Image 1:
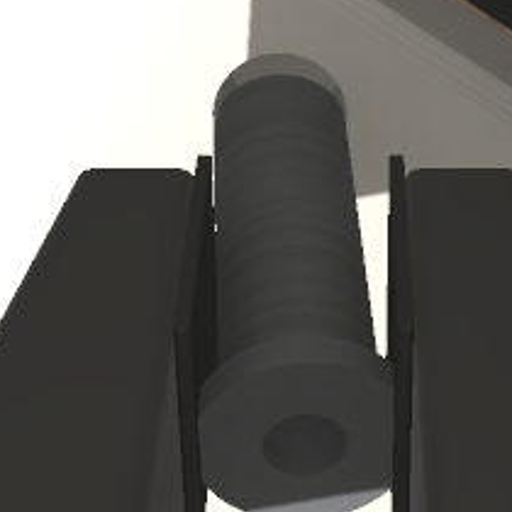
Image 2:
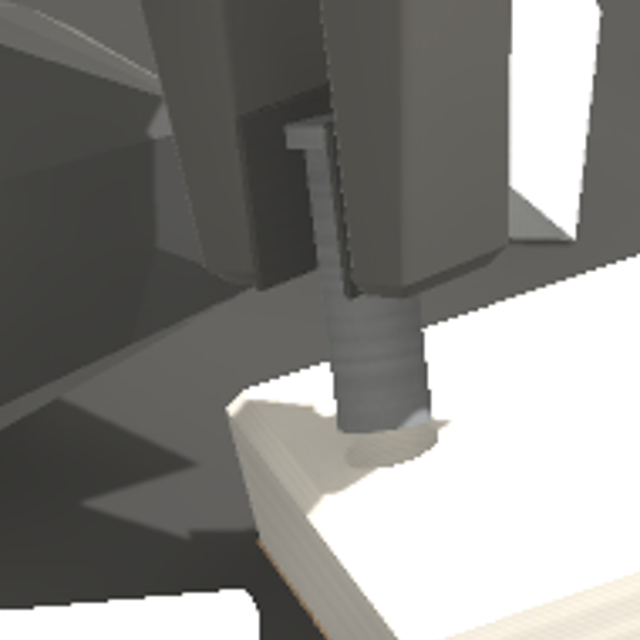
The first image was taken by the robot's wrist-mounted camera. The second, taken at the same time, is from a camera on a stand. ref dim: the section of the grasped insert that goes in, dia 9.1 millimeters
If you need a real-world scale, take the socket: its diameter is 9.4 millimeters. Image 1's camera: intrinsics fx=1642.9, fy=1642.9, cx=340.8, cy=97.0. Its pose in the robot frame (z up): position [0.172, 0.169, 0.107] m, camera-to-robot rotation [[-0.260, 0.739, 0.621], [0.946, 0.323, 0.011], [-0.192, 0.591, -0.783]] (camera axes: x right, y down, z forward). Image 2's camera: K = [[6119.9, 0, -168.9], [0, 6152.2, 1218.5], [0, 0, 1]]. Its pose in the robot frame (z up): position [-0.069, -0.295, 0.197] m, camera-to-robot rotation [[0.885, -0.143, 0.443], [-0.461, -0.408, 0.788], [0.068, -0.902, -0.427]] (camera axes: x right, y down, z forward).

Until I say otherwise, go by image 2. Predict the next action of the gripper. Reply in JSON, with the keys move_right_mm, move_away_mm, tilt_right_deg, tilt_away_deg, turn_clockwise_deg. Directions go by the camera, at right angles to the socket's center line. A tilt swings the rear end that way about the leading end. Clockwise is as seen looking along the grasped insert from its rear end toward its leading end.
{"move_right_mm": 0.0, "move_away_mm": 0.0, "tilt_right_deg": -8, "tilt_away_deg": -14, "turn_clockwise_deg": 0}
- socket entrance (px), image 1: (280, 116)
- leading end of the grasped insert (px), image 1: (279, 129)
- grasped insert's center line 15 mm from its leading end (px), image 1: (291, 275)
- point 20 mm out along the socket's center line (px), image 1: (267, 239)
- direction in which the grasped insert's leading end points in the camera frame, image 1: [-0.08, -0.57, 0.81]
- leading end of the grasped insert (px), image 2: (385, 423)
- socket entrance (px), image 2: (392, 447)
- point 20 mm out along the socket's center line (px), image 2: (342, 252)
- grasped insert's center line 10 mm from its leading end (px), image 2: (373, 318)
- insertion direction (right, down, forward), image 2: [0.27, 0.84, 0.47]
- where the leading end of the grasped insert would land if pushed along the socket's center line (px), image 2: (391, 447)
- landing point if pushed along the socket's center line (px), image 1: (280, 116)
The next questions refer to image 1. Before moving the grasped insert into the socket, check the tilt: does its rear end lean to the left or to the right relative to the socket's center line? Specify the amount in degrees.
6° right
